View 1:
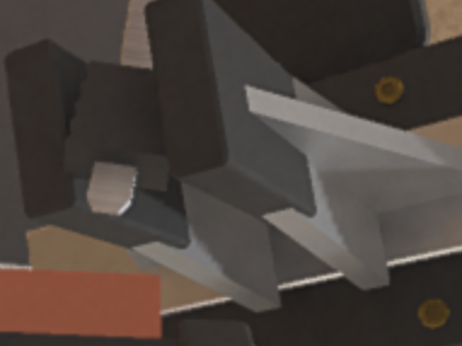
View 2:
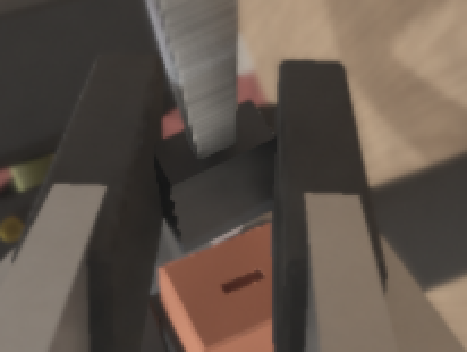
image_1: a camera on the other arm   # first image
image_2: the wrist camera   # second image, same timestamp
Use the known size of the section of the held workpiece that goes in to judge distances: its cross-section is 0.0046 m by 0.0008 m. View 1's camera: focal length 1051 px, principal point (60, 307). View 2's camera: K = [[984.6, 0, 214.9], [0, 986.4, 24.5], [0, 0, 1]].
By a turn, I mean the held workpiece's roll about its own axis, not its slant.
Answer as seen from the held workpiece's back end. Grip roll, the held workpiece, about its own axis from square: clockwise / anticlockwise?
Anticlockwise
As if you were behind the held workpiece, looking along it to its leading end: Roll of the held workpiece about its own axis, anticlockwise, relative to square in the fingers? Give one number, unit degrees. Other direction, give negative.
29.1
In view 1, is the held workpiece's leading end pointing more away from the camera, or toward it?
Toward
